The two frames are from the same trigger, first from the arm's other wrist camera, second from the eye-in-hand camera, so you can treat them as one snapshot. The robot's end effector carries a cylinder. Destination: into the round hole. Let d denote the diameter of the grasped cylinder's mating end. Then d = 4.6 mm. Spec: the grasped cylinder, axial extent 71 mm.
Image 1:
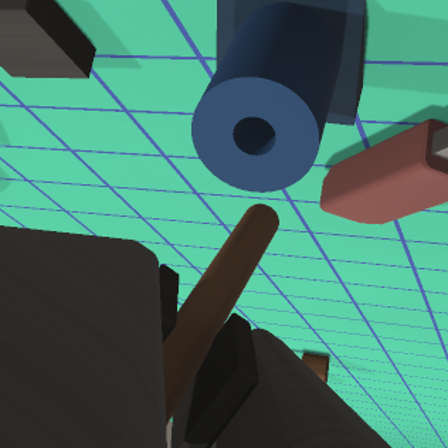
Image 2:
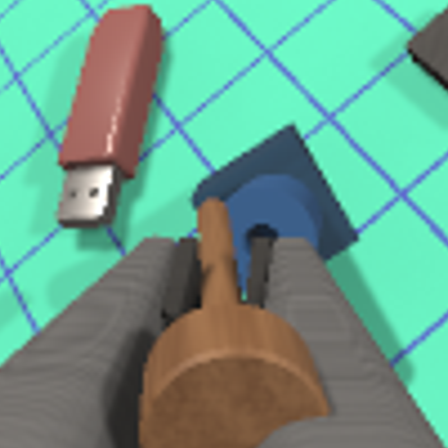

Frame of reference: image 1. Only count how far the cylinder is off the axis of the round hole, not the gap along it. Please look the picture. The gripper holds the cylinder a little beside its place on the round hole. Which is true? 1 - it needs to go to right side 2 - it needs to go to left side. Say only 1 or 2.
2

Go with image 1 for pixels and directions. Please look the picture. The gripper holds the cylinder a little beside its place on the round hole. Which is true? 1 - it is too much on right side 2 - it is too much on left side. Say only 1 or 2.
1

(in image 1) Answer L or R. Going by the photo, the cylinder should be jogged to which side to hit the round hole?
L

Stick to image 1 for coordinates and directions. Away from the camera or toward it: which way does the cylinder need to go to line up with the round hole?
toward

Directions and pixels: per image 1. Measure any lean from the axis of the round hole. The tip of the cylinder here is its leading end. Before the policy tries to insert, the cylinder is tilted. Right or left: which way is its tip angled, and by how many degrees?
Right, 6.0 degrees

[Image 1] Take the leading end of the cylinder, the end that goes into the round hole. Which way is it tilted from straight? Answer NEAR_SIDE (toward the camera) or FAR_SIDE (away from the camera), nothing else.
FAR_SIDE
